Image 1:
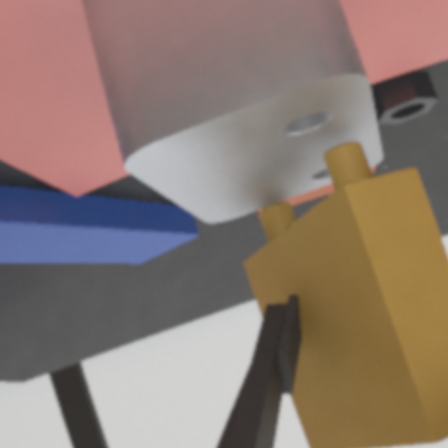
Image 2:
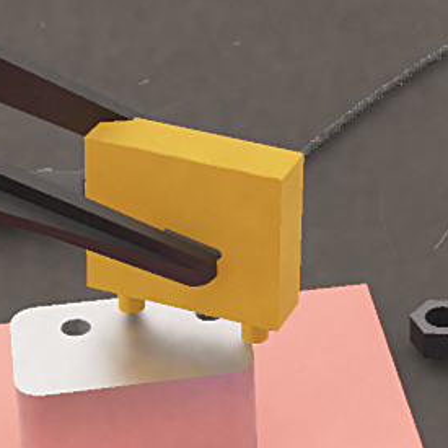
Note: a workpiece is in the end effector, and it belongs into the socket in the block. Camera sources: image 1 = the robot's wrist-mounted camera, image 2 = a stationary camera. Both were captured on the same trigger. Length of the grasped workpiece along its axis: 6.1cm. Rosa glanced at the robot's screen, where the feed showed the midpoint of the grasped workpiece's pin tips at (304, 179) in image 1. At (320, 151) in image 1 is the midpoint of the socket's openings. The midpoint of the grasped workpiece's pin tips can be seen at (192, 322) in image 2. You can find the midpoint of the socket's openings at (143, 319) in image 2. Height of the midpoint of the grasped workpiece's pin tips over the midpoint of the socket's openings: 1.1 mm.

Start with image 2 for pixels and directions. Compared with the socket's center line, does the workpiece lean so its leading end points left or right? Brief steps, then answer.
Leading end at (192, 322)
50 mm back along its center line: (193, 178)
If it were straight, that would be at (185, 179)
The difference has a component of 8.0 px right
At about 3.46 px/mm, that's 8.0 / 3.46 = 2.3 mm
Its back end leans asin(2.3 / 50) = 3° that way, so its leading end points left
So: left
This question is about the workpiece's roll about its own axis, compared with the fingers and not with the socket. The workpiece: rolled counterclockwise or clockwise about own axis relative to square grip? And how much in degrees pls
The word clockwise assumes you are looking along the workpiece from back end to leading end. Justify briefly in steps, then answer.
Across its leading end, its midline runs from (119, 304) to (267, 340)
Square in the fingers, that would run from (111, 328) to (272, 315)
So it's rolled about 32° clockwise
So: clockwise, 32 deg
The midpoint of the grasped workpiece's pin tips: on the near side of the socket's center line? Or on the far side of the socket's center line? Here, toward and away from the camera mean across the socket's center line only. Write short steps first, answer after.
Image 2: leading end at (192, 322), socket at (143, 319)
Image 1: leading end at (304, 179), socket at (320, 151)
Let g be the gap along the axis, d the offset away from image 2's camera, and s the offset to the right in image 2
s ≈ 14.7 mm
In image 2 it looks -2.0 mm out along the axis: 0.83 g + 0.56 d - 0.01 s = -2.0
In image 1 it looks -5.4 mm across the axis (right is positive): 1.0 d - 0.04 s = -5.4
Solving: g = 1.0 mm, d = -4.8 mm
So: near side
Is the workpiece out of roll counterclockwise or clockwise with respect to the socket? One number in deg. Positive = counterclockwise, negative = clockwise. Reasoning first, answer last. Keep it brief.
Across its leading end, its midline runs from (119, 304) to (267, 340)
Matched to the socket, that would run from (111, 328) to (272, 316)
So it's rolled about 31° clockwise
So: -31
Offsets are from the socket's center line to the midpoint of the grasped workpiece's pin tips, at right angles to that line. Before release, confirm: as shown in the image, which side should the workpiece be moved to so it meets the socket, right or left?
Left
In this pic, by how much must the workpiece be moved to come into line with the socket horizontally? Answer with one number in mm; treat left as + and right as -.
+14.7 mm
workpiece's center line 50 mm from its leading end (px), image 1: (378, 390)
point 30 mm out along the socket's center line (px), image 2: (138, 235)
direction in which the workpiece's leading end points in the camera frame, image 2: [-0.05, 0.89, 0.45]
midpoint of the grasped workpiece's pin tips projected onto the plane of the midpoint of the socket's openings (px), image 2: (193, 325)
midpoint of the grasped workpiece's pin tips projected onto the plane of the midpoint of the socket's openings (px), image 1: (302, 175)
